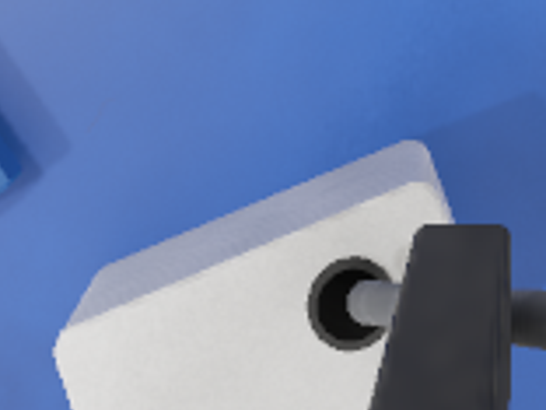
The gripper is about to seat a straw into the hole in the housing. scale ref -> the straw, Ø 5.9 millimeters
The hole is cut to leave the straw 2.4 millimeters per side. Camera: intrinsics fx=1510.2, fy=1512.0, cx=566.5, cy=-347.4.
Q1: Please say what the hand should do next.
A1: Swing the straw's tail end 15 degrees to the left and 14 degrees further from the camera, pivoting on its leading end. Shift the straw 2 mm to the left and 3 mm further from the camera. Then guide it straight in.
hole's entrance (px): (351, 305)
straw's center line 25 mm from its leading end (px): (418, 307)
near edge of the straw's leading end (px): (365, 280)
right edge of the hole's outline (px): (387, 302)
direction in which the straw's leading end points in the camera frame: [-0.39, 0.34, 0.86]
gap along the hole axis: 9 mm
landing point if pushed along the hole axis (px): (366, 284)
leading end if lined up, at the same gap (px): (351, 323)
